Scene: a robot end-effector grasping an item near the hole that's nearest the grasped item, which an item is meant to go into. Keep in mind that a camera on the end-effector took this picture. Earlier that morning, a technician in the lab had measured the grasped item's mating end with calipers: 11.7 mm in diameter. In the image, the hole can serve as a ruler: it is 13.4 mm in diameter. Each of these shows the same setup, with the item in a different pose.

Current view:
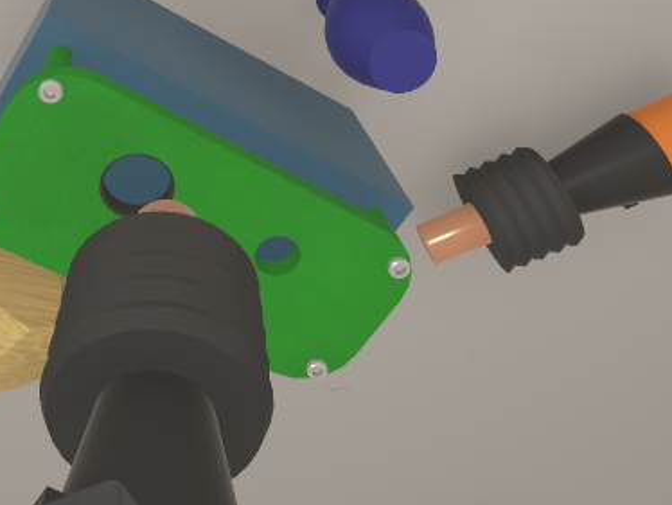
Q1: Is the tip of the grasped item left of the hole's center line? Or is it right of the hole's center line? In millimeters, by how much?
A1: 5 mm right
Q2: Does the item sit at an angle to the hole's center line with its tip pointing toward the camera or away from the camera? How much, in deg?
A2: 0°
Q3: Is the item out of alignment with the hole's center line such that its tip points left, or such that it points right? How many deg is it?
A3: 4° right
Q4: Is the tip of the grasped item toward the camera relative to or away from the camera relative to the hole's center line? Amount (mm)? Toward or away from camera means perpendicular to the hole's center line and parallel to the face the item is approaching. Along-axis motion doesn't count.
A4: 1 mm toward
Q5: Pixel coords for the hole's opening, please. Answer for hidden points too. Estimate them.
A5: (137, 187)

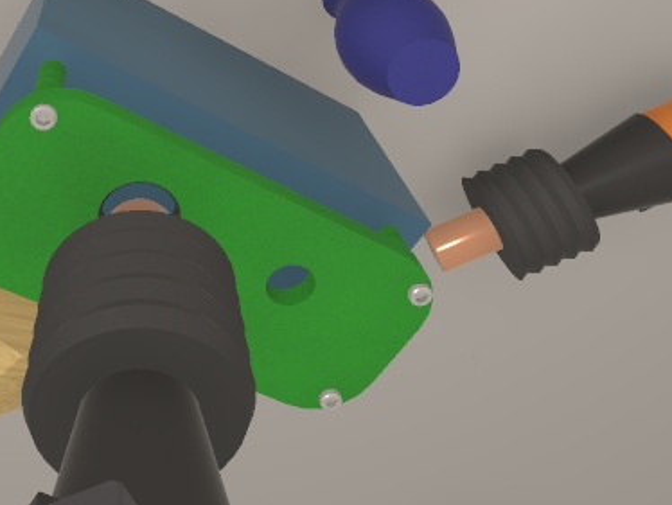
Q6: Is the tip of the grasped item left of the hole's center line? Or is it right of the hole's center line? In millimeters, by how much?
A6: 0 mm
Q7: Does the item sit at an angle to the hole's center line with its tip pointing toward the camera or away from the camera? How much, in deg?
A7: 2° away
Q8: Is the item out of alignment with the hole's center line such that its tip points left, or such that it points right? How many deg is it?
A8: 2° right
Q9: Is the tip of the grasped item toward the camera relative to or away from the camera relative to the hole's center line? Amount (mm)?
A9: 0 mm
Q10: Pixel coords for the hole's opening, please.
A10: (139, 217)
